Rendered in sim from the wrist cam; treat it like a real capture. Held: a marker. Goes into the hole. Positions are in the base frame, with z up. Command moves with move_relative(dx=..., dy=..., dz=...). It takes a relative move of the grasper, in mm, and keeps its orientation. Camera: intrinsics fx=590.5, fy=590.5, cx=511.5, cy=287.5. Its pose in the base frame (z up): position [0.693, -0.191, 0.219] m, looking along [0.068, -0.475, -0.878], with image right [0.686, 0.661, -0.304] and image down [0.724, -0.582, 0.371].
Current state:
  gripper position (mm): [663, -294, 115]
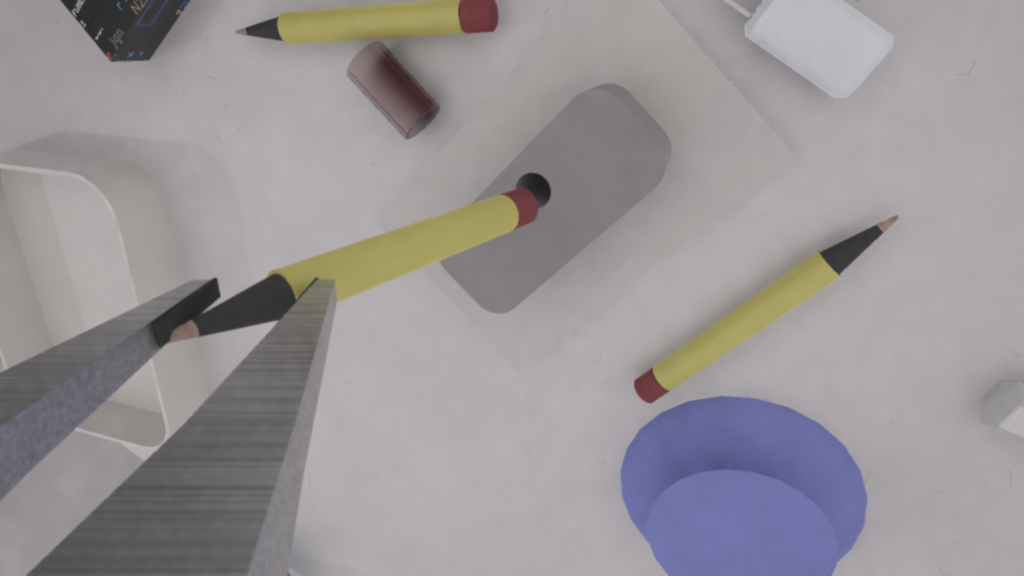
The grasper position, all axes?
[663, -294, 115]
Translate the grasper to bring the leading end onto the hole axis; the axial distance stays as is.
move_relative(dx=-2, dy=-1, dz=0)
